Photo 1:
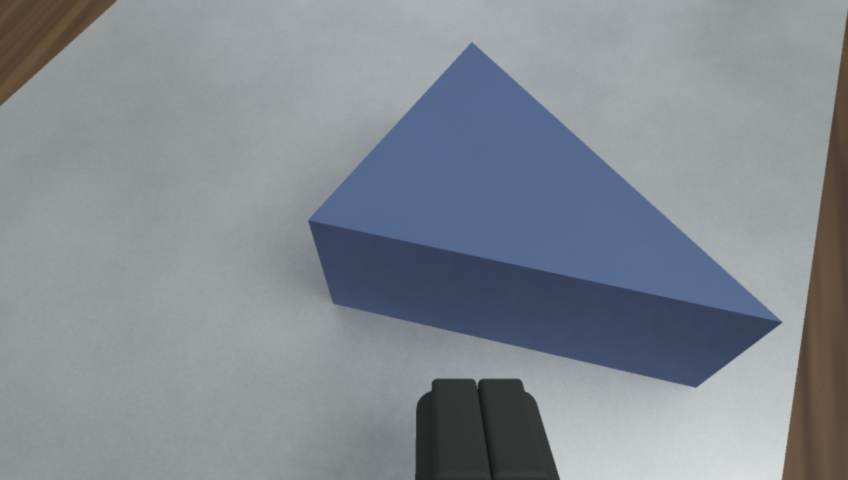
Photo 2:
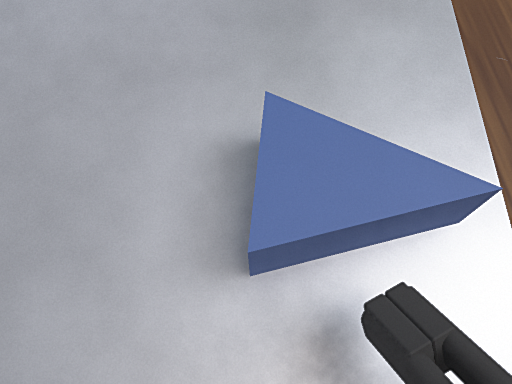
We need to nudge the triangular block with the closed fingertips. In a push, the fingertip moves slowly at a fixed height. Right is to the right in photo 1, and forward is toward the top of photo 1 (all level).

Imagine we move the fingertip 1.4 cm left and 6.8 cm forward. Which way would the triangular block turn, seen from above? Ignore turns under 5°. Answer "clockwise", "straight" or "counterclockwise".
clockwise
